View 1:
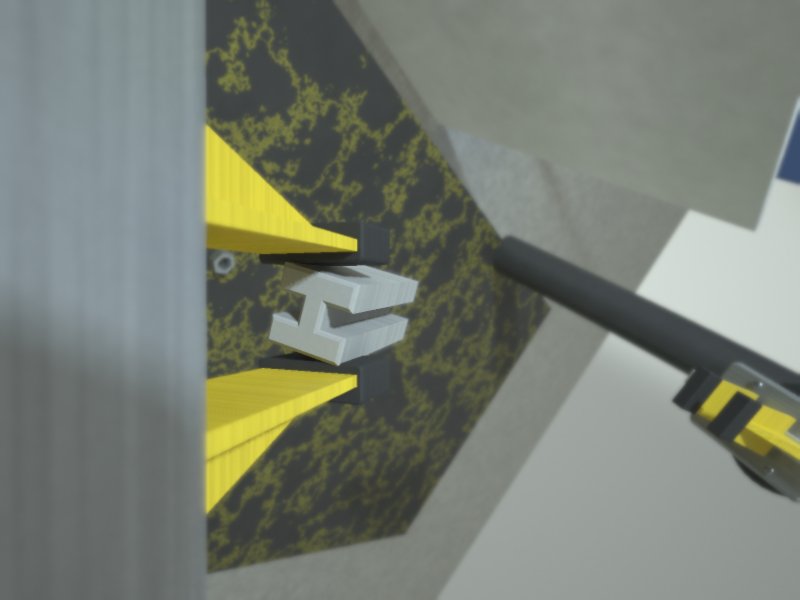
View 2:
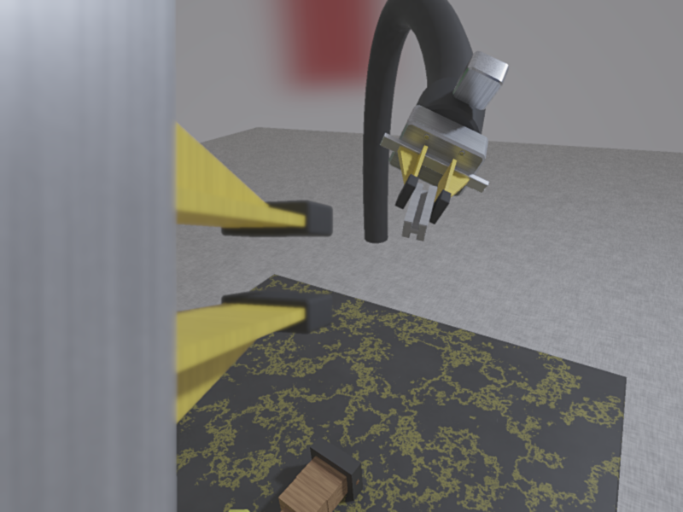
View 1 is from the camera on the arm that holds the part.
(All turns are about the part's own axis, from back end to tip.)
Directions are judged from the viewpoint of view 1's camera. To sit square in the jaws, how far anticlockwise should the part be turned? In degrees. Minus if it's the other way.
16
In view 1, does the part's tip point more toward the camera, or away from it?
away
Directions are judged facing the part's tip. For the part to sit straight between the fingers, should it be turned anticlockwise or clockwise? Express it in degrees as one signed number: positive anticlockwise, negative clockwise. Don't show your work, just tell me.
-16
